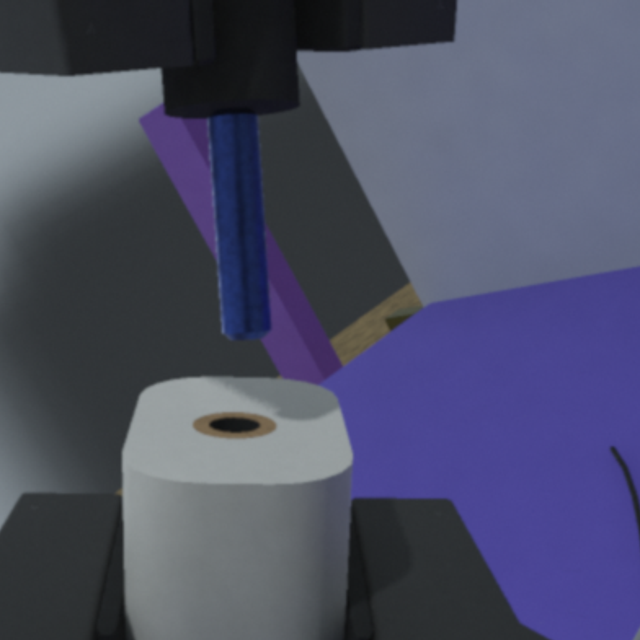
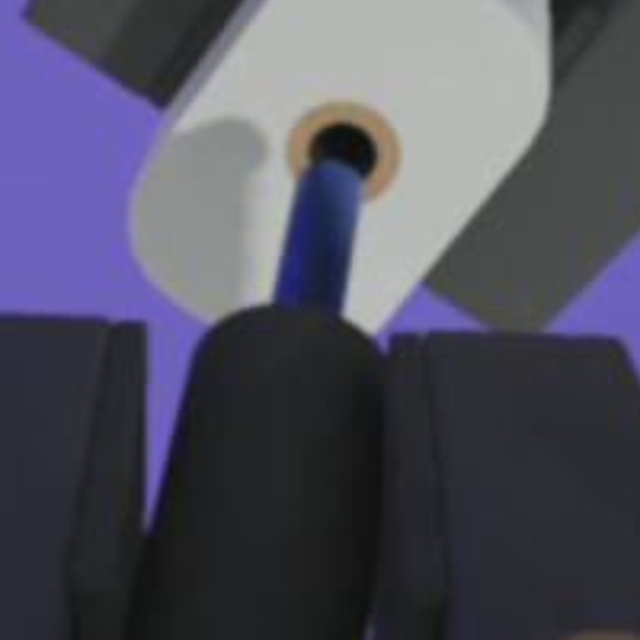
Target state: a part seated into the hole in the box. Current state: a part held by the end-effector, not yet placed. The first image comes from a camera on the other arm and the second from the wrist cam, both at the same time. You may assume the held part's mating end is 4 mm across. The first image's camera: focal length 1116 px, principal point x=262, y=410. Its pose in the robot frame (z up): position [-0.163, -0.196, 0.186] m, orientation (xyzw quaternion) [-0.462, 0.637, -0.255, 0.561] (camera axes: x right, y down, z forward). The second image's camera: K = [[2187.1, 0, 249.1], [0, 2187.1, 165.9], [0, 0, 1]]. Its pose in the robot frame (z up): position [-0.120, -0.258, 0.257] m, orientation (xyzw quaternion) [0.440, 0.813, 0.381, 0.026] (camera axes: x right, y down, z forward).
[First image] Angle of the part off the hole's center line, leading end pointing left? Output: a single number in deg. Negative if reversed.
-4.8
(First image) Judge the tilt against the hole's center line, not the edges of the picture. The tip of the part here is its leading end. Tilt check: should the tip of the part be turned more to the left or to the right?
left
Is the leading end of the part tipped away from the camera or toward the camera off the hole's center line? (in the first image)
Toward
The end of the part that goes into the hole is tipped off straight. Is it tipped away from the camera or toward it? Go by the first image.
toward
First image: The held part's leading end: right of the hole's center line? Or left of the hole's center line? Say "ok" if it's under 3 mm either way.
ok
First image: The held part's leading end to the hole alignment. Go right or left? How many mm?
0.9 mm left
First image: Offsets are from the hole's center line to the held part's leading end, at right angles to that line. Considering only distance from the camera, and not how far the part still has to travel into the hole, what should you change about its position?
Move it farther from the camera
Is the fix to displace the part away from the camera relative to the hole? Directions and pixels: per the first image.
Yes
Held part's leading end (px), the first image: x=247, y=338
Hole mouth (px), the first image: x=234, y=425
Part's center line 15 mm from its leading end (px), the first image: x=234, y=148
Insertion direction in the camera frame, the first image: [-0.02, 0.95, 0.30]
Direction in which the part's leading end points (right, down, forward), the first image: [0.07, 0.99, 0.14]
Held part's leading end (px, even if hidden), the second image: x=330, y=183
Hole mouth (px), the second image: x=342, y=154
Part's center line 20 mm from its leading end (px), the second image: x=287, y=411
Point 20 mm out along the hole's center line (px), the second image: x=313, y=304
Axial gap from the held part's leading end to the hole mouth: 7.8 mm
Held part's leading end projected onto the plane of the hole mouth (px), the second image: x=340, y=131
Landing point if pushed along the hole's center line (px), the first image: x=246, y=429
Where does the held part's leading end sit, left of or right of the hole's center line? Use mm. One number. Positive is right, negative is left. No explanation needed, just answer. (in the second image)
-0.4
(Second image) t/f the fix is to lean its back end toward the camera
true
